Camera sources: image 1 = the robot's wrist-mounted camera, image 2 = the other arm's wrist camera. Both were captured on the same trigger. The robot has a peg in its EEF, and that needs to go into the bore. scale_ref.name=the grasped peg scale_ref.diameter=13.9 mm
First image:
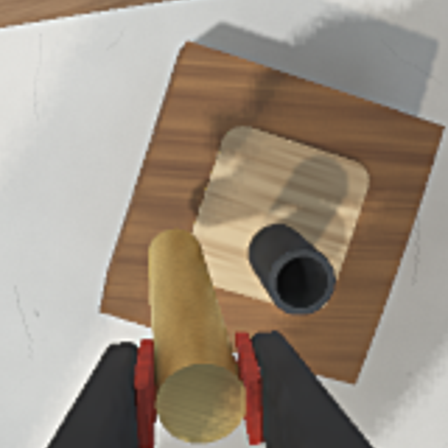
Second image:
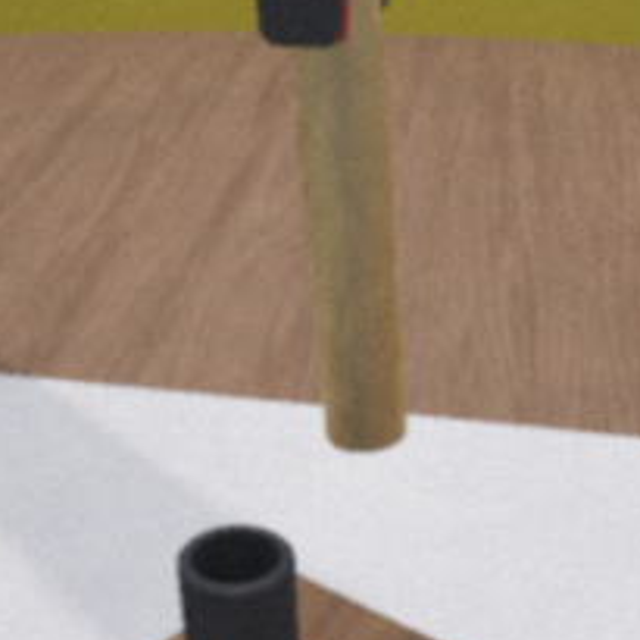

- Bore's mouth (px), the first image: x=302, y=282
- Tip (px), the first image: x=175, y=255
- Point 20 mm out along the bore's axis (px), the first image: x=317, y=300
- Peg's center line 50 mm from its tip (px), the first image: x=187, y=322
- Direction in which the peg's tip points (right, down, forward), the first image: [0.00, -0.06, 1.00]
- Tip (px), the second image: x=366, y=432
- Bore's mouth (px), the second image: x=235, y=556
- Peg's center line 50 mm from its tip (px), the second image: x=344, y=147
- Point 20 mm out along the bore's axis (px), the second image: x=227, y=444
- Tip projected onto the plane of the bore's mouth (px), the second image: x=366, y=458
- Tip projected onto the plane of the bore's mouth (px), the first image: x=174, y=251
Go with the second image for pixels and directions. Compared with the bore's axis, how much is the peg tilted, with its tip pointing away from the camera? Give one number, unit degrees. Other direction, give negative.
-1
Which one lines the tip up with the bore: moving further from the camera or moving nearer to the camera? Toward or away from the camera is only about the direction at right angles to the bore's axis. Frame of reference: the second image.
Nearer
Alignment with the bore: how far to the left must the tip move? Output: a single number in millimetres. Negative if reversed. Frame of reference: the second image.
22
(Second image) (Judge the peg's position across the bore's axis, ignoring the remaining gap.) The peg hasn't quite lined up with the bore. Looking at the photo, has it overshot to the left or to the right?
It has overshot to the right.
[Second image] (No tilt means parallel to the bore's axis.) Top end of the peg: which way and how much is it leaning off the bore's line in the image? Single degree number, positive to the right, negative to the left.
-4°
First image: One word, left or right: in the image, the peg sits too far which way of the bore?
left
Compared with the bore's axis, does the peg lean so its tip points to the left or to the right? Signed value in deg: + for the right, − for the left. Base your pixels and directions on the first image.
0
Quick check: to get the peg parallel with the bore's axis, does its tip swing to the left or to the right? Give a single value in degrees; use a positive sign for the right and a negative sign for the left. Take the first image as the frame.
0
